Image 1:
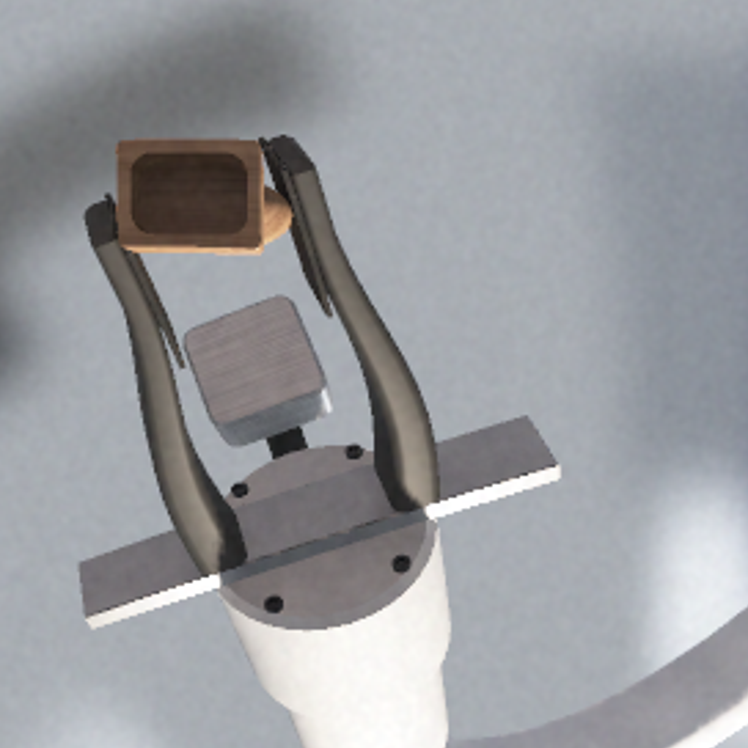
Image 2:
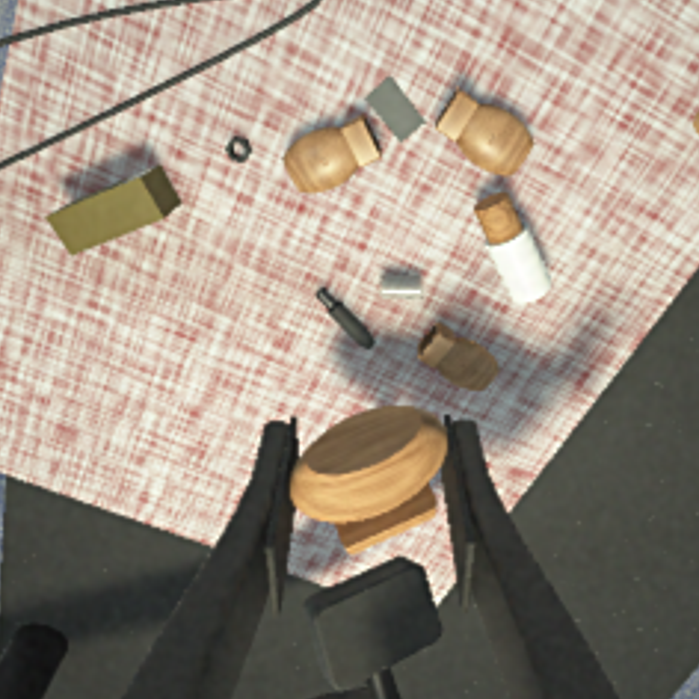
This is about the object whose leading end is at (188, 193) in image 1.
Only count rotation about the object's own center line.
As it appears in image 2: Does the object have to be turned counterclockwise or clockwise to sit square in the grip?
clockwise
